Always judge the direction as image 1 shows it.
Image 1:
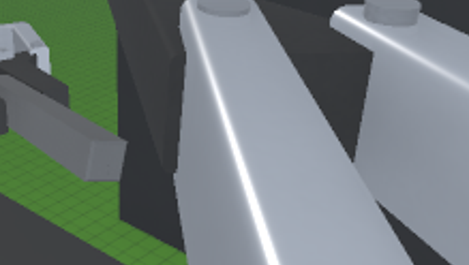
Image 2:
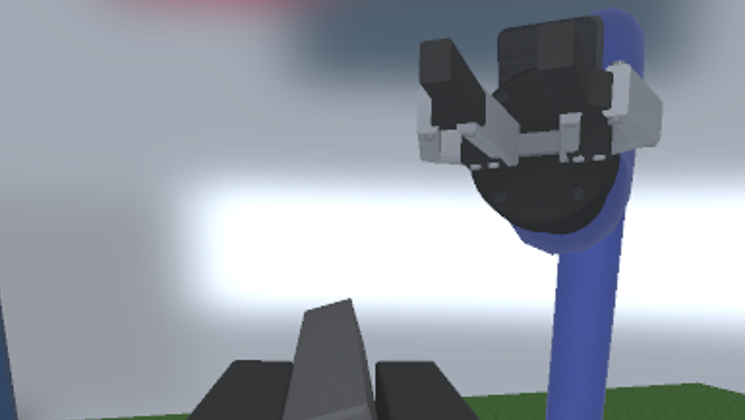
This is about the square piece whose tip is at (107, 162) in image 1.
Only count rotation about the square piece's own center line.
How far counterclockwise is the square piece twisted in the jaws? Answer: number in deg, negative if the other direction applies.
-16
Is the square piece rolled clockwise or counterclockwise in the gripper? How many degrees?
16° clockwise
